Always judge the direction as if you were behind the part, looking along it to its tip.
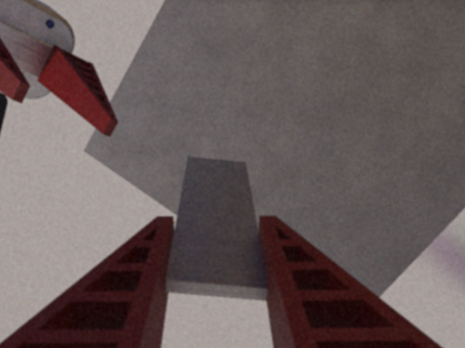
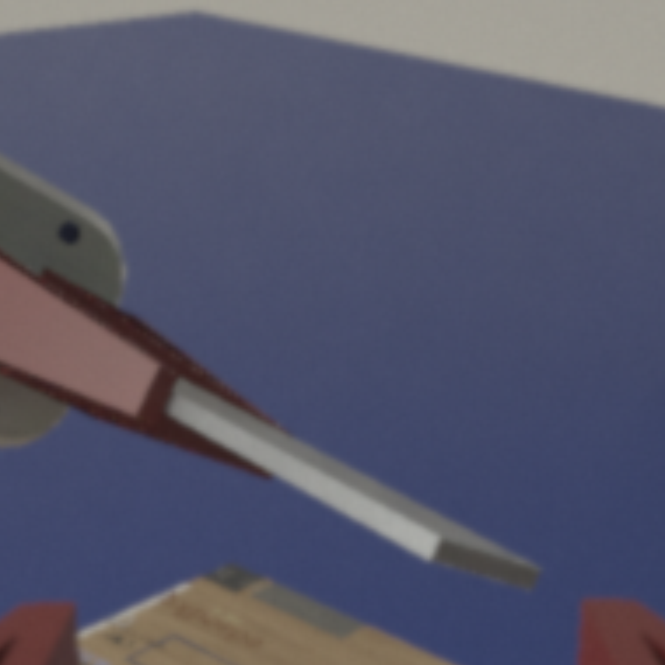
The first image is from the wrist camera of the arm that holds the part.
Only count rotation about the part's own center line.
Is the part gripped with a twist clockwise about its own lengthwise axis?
yes
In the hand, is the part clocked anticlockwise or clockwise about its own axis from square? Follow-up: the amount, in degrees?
clockwise, 6 degrees
